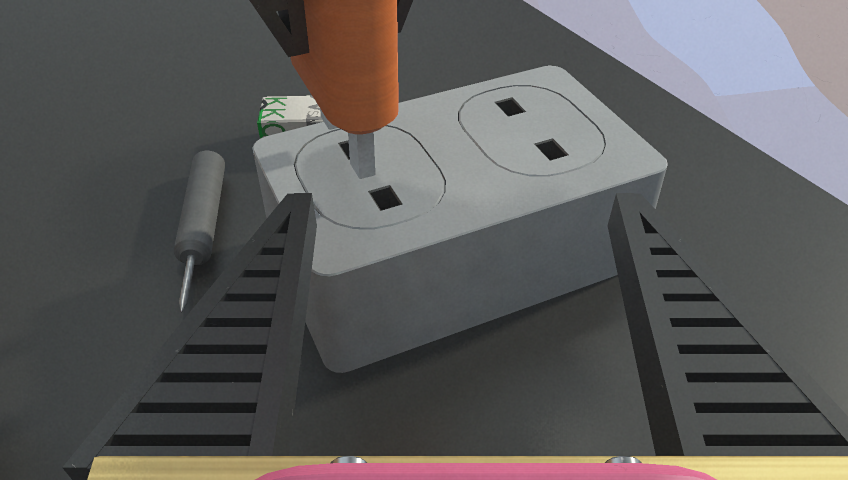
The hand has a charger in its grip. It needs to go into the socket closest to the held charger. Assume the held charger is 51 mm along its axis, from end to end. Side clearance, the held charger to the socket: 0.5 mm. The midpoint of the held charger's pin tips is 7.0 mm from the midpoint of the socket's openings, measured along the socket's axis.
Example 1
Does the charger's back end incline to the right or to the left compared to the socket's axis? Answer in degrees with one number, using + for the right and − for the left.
0.9

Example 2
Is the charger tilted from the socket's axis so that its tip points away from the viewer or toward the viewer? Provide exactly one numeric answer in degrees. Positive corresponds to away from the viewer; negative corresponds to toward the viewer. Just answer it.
-0.3

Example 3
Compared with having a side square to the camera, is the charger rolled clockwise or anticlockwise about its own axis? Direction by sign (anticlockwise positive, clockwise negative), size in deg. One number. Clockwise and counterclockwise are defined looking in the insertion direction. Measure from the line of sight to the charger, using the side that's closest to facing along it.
17.5

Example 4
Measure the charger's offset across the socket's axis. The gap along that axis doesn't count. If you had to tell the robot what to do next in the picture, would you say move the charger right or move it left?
I'd say move it right.

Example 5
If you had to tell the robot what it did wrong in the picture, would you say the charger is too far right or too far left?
I'd say it's too far left.

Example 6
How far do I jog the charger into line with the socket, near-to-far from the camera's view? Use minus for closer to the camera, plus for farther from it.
-2.1 mm

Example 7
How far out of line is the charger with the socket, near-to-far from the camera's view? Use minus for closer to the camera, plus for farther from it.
+2.1 mm
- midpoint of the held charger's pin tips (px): (346, 146)
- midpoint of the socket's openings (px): (368, 172)
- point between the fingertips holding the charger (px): (338, 35)
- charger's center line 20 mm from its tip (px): (341, 74)
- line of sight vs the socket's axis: 52.1°
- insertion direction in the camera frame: [0.01, 0.73, 0.69]
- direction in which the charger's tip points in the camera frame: [-0.01, 0.73, 0.68]
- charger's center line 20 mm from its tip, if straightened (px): (340, 75)
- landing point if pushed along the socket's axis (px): (349, 168)
